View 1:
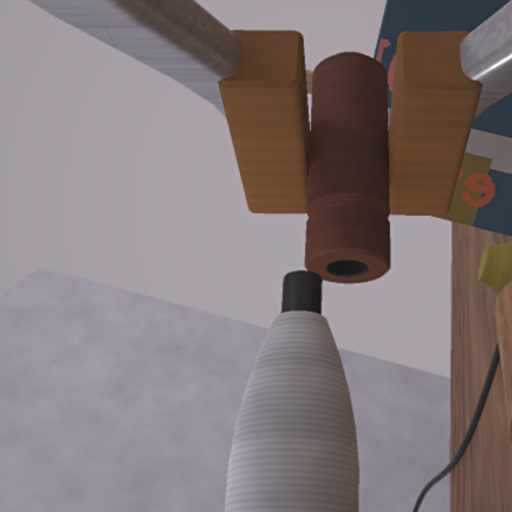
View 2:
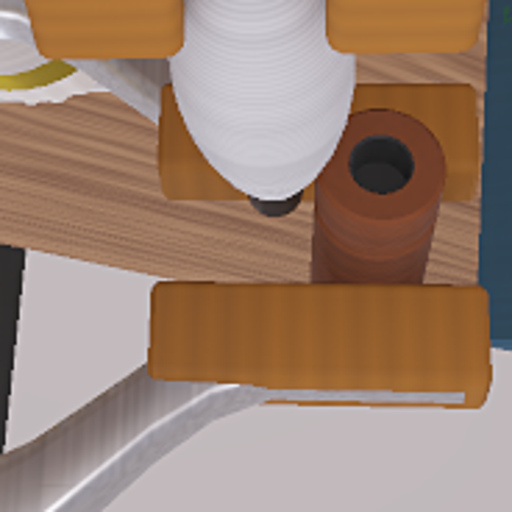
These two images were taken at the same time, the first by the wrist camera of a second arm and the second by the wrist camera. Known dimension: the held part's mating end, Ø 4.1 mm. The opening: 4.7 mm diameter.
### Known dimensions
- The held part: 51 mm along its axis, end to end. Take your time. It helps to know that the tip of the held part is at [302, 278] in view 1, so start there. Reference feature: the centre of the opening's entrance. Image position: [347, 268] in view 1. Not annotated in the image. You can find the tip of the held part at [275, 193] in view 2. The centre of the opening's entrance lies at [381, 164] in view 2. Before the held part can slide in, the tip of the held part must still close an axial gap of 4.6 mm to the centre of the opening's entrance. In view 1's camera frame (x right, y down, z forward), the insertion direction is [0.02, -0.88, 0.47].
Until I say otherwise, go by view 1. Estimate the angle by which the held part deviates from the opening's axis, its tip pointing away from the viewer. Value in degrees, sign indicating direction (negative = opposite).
2
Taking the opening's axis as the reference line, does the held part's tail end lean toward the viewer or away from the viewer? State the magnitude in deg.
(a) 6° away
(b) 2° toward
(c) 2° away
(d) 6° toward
b
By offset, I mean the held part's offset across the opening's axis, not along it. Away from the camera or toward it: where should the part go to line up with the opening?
Away from it
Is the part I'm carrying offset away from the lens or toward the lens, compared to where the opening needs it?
It's offset toward the lens.
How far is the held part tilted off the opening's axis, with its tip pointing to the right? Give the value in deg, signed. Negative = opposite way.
0
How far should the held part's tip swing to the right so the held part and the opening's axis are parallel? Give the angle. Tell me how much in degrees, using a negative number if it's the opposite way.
0
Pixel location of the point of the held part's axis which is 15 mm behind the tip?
[296, 424]
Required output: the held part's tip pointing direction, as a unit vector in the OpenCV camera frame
[0.02, -0.86, 0.50]
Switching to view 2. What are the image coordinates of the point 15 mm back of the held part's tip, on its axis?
[266, 102]
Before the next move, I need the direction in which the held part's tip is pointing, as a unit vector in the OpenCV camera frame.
[0.11, 0.49, 0.87]
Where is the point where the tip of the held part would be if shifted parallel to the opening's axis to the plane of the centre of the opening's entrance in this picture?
[275, 217]
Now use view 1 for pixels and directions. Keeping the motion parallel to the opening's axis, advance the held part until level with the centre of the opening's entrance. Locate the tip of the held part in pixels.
[304, 238]
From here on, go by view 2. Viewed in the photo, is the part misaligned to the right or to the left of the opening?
Left
